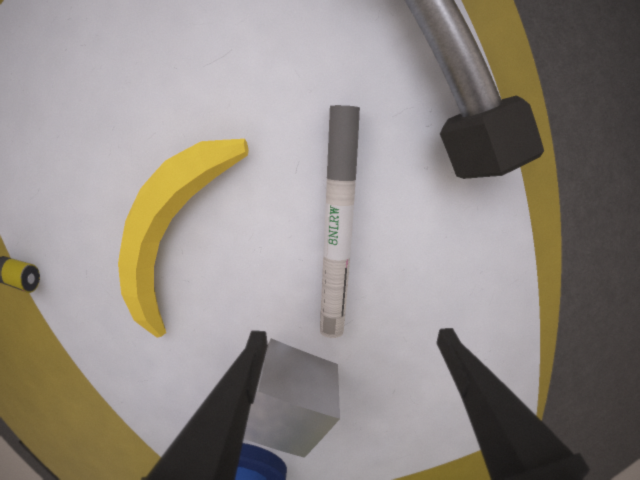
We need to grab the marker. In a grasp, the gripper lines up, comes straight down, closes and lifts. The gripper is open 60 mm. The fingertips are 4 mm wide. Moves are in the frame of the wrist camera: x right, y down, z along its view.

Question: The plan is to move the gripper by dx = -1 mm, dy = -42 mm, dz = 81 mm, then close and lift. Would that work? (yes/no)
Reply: yes
